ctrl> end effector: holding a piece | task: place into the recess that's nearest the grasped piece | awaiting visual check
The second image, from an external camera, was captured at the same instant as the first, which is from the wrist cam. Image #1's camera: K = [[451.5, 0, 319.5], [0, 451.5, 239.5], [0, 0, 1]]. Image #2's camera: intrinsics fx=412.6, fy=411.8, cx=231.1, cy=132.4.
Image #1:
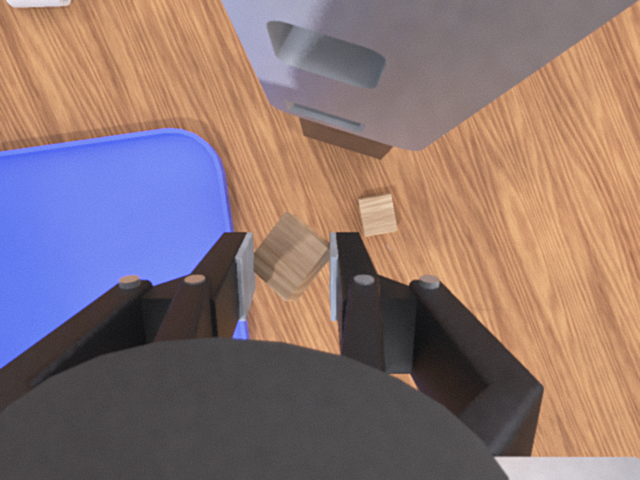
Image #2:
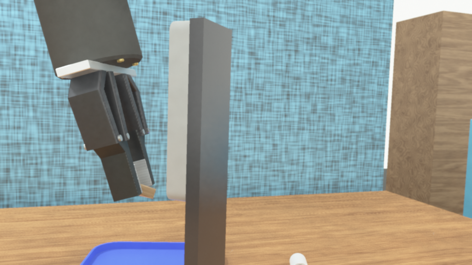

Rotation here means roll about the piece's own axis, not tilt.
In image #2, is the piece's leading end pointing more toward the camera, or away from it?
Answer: toward

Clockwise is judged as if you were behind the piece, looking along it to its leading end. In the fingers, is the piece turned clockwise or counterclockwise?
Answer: counterclockwise
